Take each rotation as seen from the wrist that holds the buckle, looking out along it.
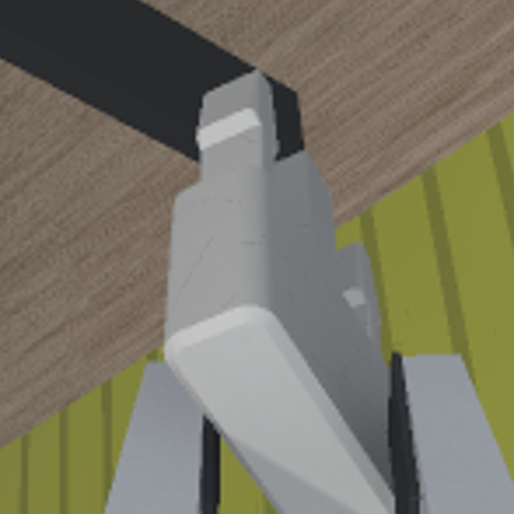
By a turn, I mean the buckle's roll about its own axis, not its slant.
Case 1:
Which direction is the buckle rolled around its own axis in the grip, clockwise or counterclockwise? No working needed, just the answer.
counterclockwise
